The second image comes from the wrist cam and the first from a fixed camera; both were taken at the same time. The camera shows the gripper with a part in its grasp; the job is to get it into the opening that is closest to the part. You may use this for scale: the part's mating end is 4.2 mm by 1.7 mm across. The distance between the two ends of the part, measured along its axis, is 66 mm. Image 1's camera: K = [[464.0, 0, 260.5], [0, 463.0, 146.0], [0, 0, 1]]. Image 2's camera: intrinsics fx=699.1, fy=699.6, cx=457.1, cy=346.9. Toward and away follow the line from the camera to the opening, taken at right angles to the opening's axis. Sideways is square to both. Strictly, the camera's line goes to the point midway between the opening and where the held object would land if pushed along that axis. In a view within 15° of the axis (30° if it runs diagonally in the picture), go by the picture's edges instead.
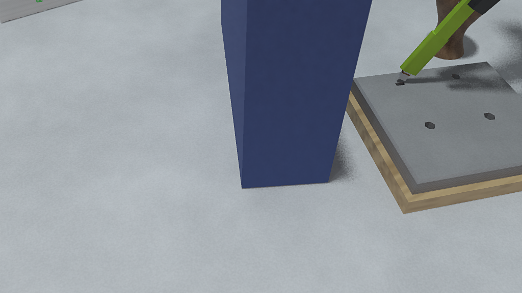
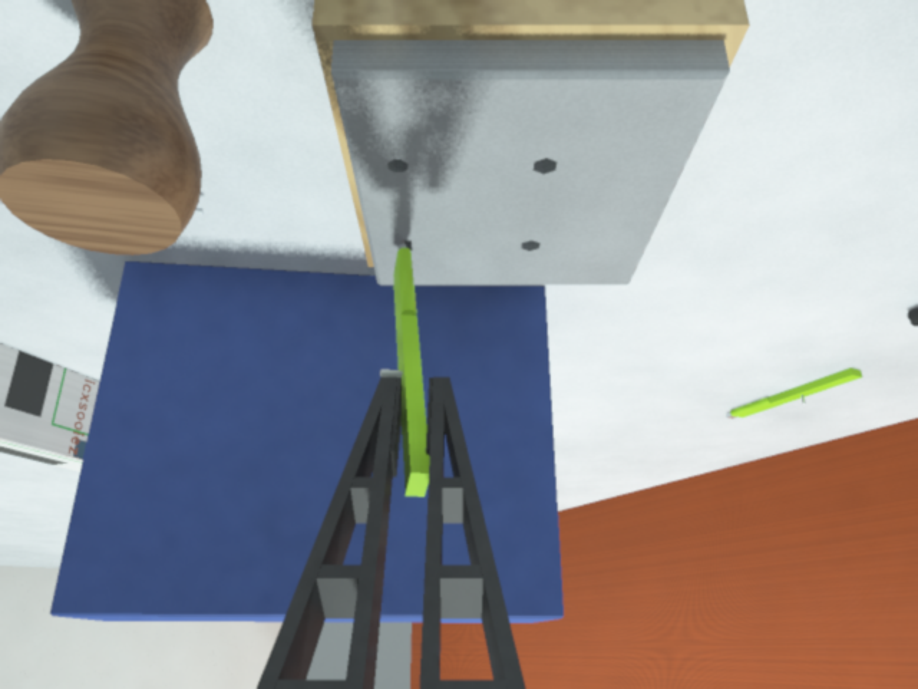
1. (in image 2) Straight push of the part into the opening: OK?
Not yet. Swing the part's rear end 4 degrees left and 24 degrees farther from the camera, pivoting on its tip. Roll it 12 degrees counterclockwise, as seen from its rear end. Shift the part 1 mm right. Then guide it straight in.

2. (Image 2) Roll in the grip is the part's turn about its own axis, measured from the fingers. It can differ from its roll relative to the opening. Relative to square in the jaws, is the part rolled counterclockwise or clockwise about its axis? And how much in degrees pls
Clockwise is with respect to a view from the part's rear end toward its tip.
Unclear from this view: probably between 20 degrees clockwise and 8 degrees counterclockwise. A closer look or another angle would help.
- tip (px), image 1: (401,78)
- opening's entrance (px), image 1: (400,83)
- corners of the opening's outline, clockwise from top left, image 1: (395,83), (403,82), (405,84), (396,85)
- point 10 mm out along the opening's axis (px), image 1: (406,66)
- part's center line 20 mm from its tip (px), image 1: (430,46)
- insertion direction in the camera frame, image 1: [-0.05, 0.69, 0.72]
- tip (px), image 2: (401,251)
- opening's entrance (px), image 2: (407,245)
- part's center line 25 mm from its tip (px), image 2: (406,322)
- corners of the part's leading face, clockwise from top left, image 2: (399,243), (406,244), (403,259), (396,258)
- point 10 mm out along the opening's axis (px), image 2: (406,283)
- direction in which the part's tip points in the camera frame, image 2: [-0.10, -0.69, 0.72]
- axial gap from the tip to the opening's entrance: 2 mm
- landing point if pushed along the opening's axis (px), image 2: (401,244)
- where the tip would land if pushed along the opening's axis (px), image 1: (400,81)
